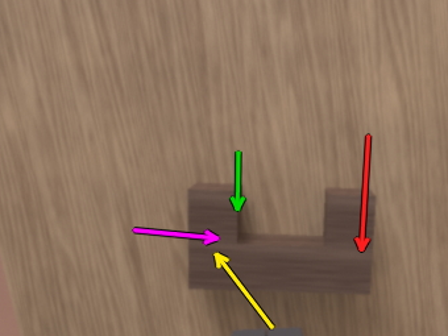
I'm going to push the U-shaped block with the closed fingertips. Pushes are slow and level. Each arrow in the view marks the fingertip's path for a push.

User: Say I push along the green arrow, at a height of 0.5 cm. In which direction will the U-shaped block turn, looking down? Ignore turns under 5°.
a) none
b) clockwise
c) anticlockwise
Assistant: c

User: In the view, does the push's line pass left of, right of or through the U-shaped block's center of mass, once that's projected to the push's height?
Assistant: Left of it

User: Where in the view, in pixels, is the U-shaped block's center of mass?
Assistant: (281, 245)

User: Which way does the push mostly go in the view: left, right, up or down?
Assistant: down

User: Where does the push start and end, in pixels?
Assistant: From (238, 152) to (237, 209)
